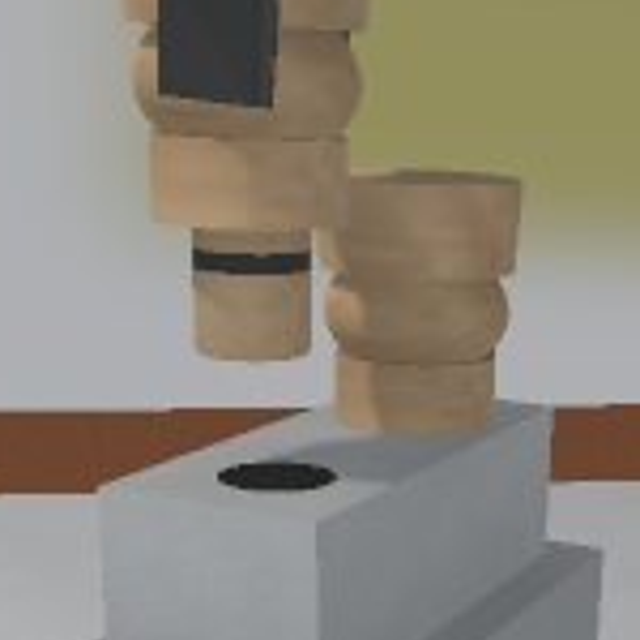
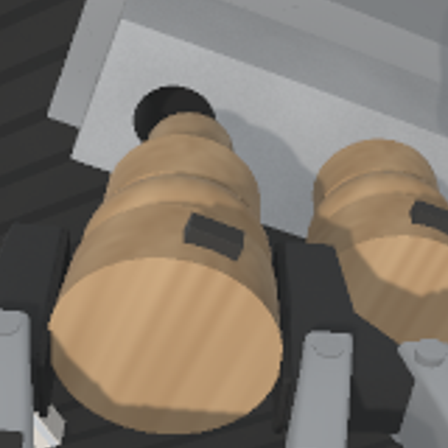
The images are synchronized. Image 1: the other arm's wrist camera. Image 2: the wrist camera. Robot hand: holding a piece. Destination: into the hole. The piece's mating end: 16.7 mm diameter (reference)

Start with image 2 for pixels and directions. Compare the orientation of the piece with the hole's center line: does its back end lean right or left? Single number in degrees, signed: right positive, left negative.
-0.3
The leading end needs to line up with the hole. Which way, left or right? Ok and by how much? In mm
Left, 3.8 mm
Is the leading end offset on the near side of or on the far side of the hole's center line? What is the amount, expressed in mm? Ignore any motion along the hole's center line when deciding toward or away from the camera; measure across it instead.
Near side, 4.5 mm
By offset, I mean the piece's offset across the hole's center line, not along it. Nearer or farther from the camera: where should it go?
farther
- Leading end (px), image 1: [253, 351]
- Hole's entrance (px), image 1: [277, 476]
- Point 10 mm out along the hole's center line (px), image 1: [276, 409]
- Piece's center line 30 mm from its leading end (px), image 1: [249, 135]
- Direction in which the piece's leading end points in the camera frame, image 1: [-0.04, 0.94, 0.34]
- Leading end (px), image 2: [190, 148]
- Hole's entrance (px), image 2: [174, 122]
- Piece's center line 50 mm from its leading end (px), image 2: [168, 314]
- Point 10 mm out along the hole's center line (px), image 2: [171, 147]
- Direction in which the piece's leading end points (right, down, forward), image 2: [0.06, -0.50, 0.86]
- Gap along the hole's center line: 17.3 mm
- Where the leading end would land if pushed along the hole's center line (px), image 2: [195, 106]
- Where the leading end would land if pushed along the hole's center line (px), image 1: [255, 468]
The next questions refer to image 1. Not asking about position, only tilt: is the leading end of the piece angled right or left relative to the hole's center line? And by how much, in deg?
Right, 0.2°
